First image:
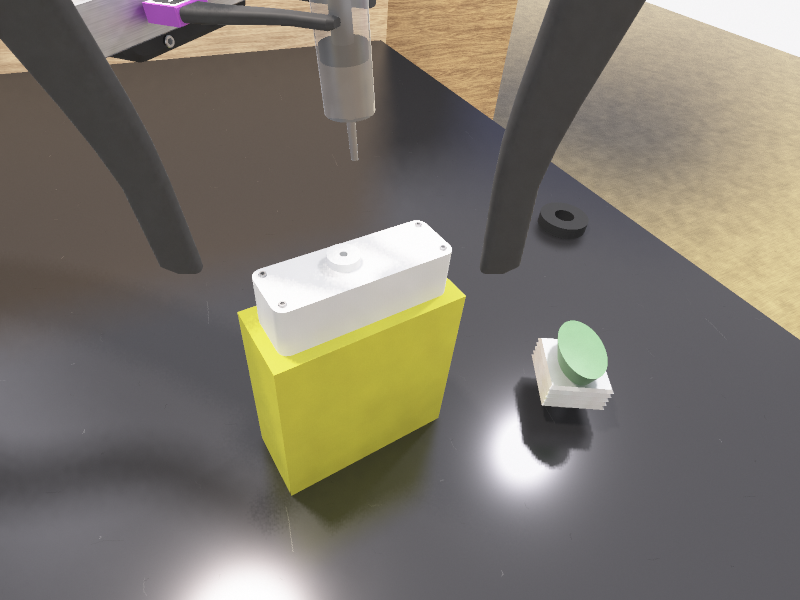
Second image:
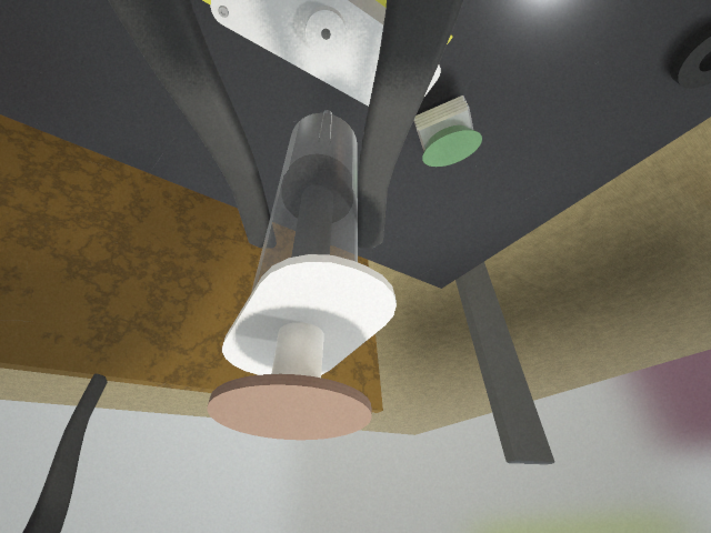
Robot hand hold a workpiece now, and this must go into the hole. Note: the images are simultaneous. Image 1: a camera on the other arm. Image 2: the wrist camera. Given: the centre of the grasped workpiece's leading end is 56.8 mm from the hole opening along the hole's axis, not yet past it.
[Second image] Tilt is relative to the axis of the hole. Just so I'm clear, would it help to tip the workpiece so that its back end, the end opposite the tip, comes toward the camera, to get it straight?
No
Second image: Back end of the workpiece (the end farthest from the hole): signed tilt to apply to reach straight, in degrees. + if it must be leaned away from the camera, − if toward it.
5°
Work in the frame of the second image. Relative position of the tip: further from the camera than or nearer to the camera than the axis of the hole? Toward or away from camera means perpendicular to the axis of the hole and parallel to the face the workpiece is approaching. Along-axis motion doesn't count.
Further
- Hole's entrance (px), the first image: (343, 253)
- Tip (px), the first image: (354, 159)
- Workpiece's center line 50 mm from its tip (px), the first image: (342, 40)
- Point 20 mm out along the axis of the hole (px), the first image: (343, 222)
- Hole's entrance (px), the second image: (325, 34)
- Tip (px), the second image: (327, 114)
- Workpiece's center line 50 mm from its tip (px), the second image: (317, 199)
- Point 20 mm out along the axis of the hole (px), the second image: (326, 53)
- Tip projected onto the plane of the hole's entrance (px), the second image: (326, 48)
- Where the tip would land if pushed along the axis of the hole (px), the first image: (352, 257)
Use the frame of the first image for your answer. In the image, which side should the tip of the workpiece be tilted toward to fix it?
Left
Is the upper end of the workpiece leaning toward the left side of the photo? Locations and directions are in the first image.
Yes
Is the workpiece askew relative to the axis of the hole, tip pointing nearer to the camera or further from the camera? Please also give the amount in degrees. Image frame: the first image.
0°
